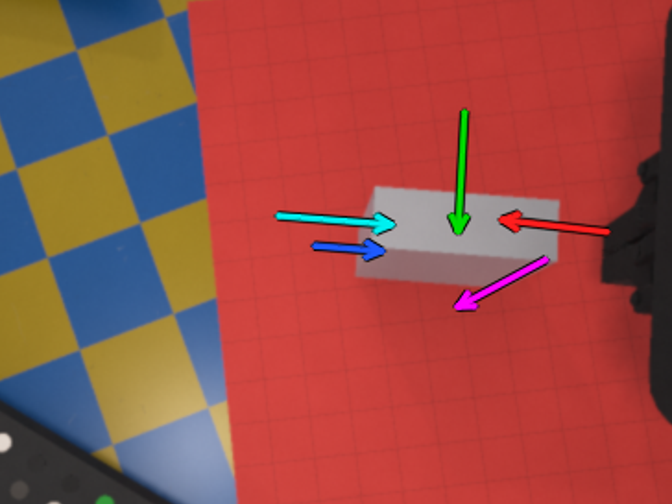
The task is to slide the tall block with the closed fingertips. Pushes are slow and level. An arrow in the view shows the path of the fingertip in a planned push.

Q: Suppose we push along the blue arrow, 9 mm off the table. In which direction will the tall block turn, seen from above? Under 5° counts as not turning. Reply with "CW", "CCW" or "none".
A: none
